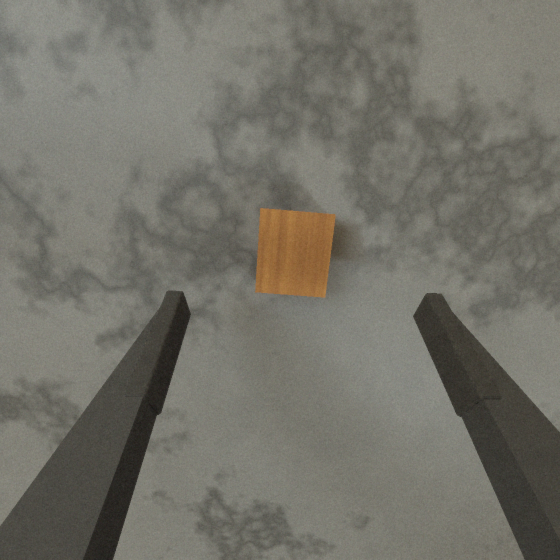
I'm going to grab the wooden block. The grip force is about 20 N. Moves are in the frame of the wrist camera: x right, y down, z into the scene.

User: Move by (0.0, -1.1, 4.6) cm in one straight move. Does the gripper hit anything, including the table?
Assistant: Yes.
